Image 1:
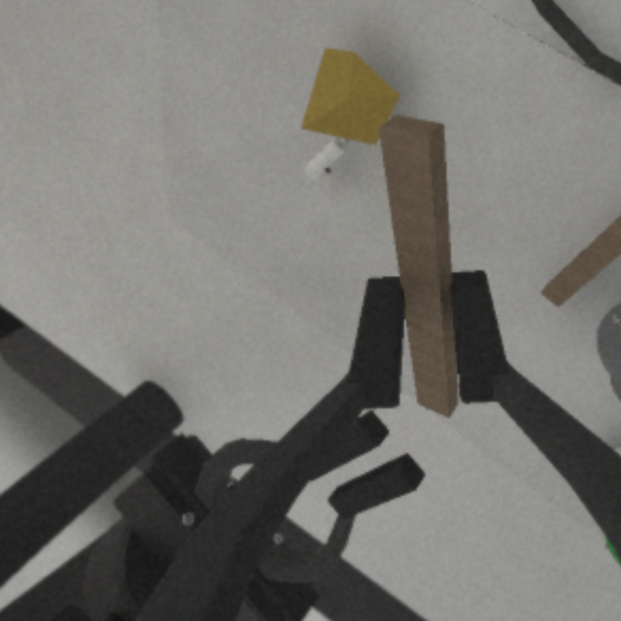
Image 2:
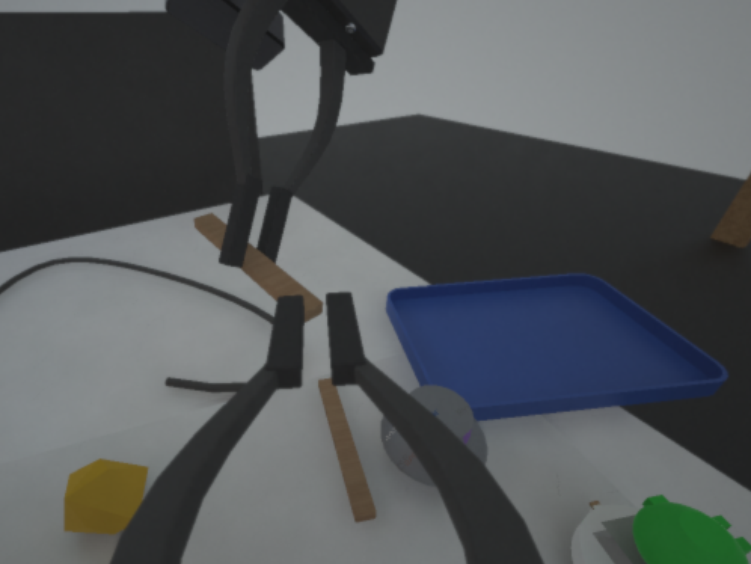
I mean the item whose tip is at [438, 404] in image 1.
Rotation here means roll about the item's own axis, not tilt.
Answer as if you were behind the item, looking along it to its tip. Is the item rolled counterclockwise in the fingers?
No
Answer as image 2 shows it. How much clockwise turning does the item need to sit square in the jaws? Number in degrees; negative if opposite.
31
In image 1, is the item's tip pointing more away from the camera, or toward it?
Away
